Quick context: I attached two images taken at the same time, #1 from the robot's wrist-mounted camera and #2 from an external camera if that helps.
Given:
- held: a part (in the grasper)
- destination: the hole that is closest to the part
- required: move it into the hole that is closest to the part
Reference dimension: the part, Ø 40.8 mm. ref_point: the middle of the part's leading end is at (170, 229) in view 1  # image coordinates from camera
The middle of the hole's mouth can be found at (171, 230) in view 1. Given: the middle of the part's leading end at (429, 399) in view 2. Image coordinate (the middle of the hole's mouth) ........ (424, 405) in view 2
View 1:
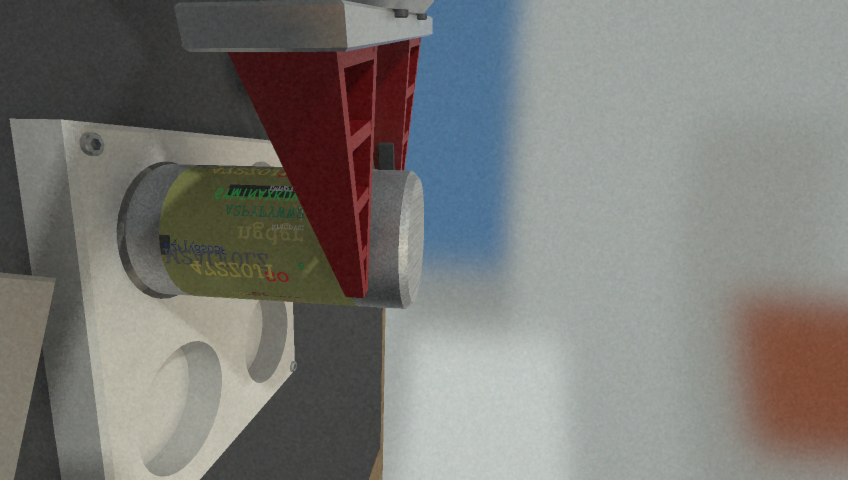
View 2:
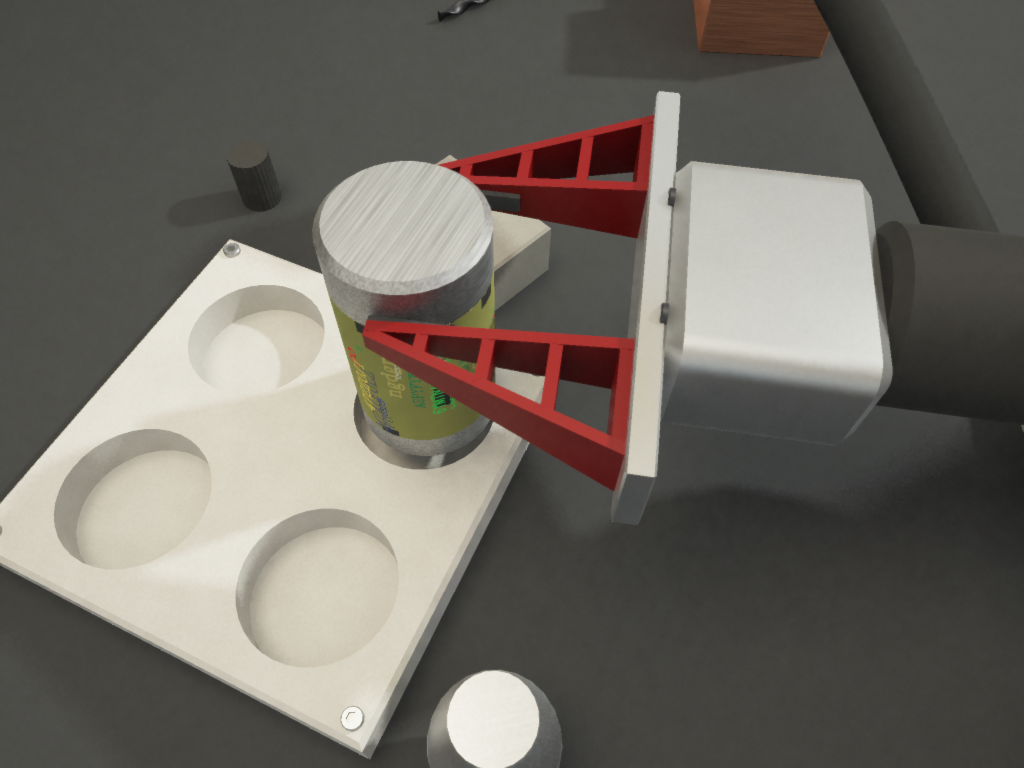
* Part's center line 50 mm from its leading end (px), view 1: (322, 235)
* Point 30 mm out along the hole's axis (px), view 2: (415, 350)
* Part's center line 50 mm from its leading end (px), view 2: (414, 298)
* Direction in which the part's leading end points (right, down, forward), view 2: [-0.01, 0.53, 0.85]
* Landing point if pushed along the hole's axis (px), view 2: (430, 401)
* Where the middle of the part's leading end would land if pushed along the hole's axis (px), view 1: (167, 229)
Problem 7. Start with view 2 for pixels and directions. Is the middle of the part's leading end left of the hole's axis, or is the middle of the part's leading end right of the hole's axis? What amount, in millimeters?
Right, 1.8 mm
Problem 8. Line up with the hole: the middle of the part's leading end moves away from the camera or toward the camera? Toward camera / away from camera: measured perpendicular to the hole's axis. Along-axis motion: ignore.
Toward
